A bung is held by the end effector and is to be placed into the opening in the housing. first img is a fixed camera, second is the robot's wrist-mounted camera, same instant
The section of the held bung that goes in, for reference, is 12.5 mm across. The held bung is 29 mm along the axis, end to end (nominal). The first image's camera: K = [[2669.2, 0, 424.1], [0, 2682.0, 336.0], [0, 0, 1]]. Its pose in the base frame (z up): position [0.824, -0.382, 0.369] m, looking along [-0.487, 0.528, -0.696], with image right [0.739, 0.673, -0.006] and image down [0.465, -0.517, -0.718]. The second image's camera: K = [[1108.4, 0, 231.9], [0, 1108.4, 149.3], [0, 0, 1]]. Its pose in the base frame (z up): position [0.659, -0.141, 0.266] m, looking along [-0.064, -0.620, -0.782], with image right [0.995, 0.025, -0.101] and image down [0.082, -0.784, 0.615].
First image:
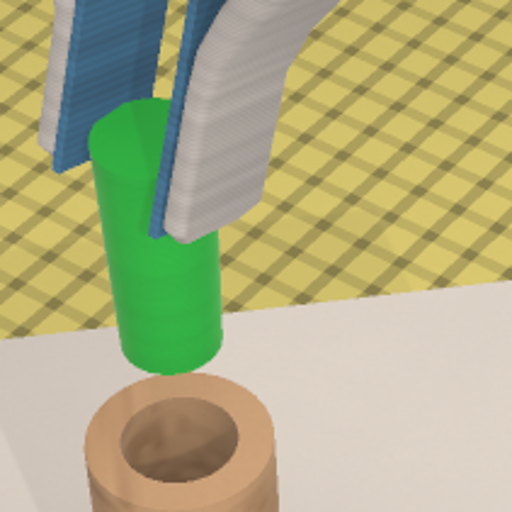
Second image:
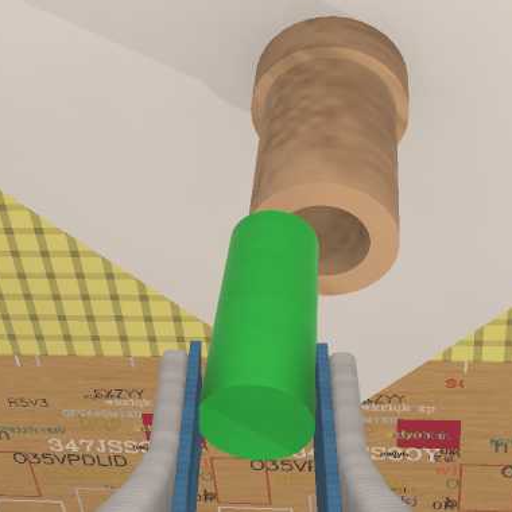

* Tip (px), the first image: (171, 338)
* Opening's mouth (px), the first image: (179, 439)
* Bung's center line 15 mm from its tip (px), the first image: (161, 239)
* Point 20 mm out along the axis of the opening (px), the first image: (166, 310)
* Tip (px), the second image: (274, 243)
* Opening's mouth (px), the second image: (322, 241)
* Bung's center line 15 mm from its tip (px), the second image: (265, 327)
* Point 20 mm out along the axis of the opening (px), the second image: (316, 349)
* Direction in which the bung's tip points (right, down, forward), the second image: [0.10, -0.62, 0.78]
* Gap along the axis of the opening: 7.4 mm
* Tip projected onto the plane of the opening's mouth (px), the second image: (278, 206)
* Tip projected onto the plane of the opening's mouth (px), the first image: (176, 385)
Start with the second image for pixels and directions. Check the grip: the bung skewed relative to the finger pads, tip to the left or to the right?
Right
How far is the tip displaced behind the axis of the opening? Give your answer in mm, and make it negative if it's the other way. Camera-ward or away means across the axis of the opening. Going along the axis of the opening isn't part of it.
-5.8
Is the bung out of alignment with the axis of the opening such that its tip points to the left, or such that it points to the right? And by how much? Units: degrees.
0 degrees
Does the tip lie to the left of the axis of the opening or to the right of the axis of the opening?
Left
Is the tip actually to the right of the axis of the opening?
No
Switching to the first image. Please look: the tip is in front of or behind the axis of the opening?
Behind
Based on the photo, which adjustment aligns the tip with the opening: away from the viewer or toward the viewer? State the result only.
Toward
